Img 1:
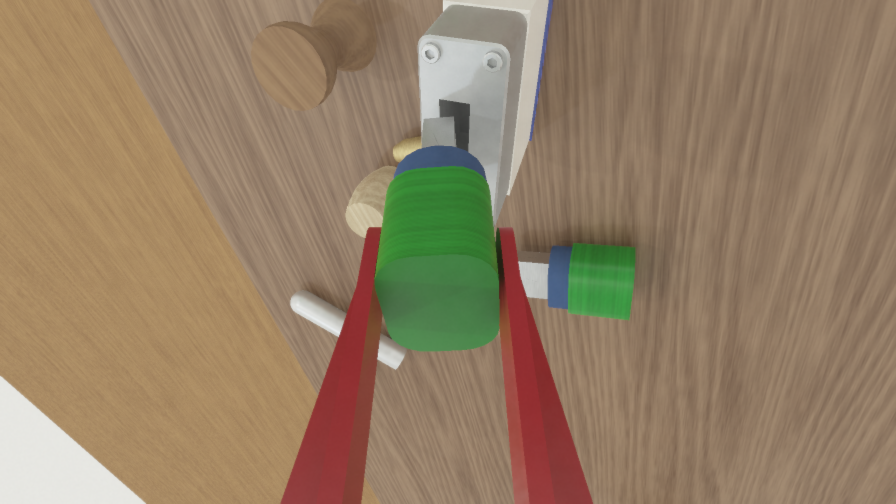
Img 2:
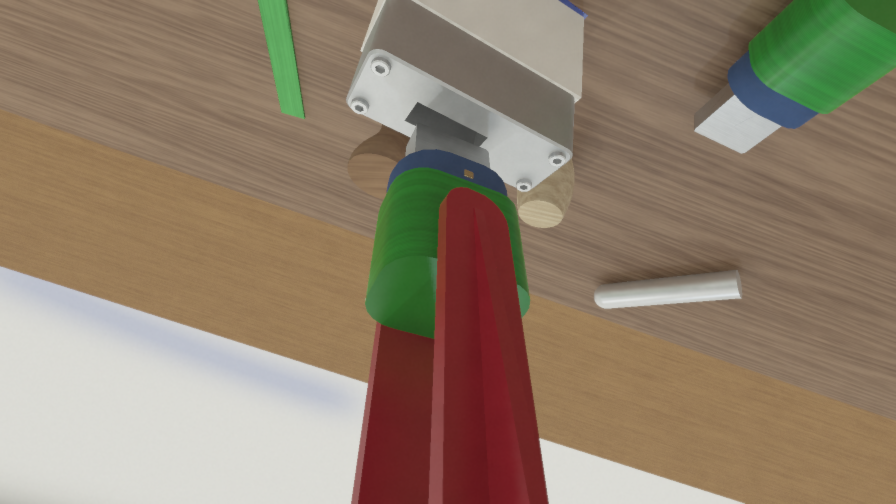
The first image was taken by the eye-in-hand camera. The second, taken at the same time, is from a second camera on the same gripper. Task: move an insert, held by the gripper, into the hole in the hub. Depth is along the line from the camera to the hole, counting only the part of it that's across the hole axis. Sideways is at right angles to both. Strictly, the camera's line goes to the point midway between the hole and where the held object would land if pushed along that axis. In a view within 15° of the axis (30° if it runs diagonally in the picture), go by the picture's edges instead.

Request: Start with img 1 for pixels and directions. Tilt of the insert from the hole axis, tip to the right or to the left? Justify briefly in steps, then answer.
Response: Tip at (442, 149)
50 mm back along its center line: (441, 240)
If it were straight, that would be at (394, 235)
The difference has a component of 43.2 px to the right
At about 3.14 px/mm, that's 43.2 / 3.14 = 13.8 mm
Its back end leans asin(13.8 / 50) = 16° that way, so its tip points to the left
Answer: Left
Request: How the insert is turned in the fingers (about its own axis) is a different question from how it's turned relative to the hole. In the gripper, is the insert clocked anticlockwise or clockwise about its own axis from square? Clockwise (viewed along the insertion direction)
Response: Anticlockwise
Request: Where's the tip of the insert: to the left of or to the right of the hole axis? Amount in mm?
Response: Left, 1.6 mm
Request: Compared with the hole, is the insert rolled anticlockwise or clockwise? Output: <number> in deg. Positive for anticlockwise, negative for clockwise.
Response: 5
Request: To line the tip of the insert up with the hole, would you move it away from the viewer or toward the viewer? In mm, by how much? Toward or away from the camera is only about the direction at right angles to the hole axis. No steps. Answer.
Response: Toward, 4.2 mm
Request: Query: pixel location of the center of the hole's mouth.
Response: (454, 137)
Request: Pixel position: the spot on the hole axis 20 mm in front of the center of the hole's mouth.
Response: (438, 166)
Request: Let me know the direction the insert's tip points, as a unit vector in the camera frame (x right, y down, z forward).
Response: [0.00, -0.72, 0.69]
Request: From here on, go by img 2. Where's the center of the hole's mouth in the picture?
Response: (446, 129)
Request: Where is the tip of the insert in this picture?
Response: (447, 147)
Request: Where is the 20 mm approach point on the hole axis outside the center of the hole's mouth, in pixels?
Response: (437, 170)
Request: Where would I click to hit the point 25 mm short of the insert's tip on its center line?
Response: (447, 187)
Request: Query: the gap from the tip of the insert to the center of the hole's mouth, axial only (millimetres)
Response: 4.9 mm
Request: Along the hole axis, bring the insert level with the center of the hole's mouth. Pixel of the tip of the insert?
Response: (449, 137)
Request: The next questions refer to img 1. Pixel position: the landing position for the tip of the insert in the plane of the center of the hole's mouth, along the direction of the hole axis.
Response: (446, 143)
